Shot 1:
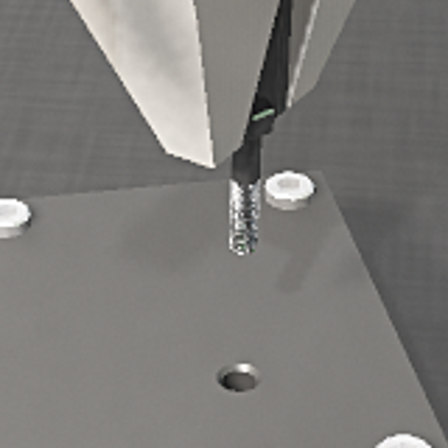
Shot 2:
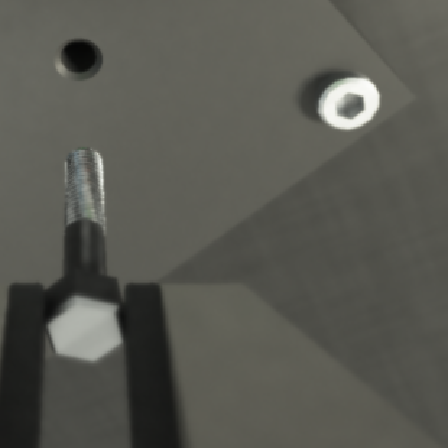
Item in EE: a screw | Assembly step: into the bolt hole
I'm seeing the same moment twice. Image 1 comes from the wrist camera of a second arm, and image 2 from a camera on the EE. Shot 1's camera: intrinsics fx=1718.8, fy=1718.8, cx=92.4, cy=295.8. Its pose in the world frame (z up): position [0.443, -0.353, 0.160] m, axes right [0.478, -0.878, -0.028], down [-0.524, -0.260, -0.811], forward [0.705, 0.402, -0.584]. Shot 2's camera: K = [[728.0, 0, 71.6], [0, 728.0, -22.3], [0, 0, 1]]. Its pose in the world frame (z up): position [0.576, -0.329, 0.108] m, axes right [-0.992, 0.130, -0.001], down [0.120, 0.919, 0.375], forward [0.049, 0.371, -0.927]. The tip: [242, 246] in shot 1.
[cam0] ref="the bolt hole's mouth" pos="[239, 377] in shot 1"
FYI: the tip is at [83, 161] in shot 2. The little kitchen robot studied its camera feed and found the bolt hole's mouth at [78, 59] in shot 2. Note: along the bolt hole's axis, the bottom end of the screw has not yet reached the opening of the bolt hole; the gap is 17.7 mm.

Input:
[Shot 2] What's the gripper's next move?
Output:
It's lined up and straight, so push it straight in.
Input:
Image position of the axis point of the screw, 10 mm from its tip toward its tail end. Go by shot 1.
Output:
[245, 164]
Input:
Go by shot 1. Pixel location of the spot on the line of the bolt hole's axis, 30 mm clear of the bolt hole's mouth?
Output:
[245, 143]
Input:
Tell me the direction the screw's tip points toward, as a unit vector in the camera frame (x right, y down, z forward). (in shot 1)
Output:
[0.02, 0.81, 0.58]
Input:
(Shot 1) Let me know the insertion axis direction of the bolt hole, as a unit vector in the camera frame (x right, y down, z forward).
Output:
[0.03, 0.81, 0.58]
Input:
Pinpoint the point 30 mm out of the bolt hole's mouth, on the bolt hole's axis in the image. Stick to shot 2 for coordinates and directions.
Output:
[81, 277]
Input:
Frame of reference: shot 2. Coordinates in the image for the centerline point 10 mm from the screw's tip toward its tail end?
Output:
[84, 250]
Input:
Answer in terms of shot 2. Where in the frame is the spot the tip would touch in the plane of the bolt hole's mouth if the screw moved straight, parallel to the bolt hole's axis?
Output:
[81, 58]
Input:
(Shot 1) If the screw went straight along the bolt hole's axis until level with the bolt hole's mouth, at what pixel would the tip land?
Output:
[239, 379]
